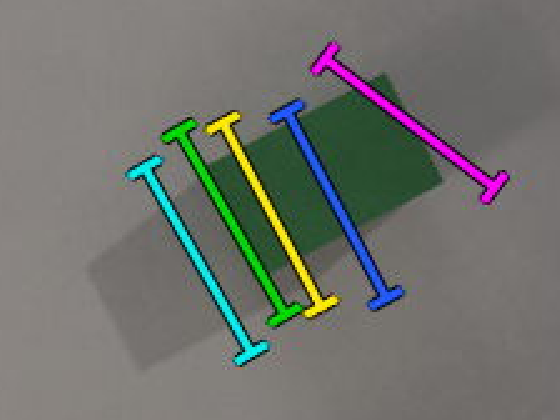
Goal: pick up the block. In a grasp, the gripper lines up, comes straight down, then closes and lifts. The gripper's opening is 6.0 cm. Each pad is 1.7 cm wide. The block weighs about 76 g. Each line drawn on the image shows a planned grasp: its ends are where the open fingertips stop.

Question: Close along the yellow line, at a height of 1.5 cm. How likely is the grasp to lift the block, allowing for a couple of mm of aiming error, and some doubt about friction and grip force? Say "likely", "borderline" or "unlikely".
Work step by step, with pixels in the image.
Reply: Open fingertips: [223, 123] and [321, 307]
Way in: clear.
The fingers overlap it by 3.0 cm from their tips.
Width at the pads: 3.4 cm
Once gripped, the pads press on it head-on.
Weight: about 76 g
Center of mass: [317, 180], 1.5 cm horizontally from the middle of where it's gripped
The pads can hold that.
Answer: likely
